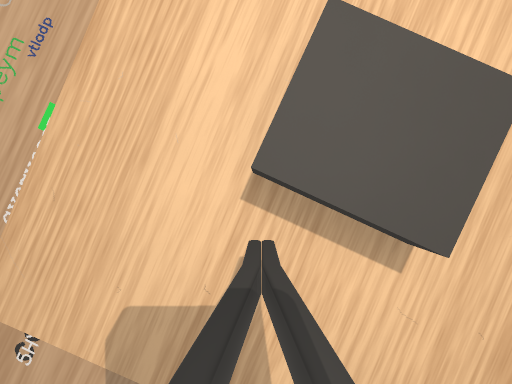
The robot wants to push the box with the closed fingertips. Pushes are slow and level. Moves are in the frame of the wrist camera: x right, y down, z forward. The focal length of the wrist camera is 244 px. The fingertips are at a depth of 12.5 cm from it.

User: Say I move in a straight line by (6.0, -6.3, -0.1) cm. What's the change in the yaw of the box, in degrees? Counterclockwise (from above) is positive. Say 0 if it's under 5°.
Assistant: 0

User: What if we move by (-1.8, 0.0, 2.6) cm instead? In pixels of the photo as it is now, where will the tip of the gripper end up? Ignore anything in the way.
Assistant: (230, 244)

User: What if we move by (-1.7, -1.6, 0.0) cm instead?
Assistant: (227, 223)
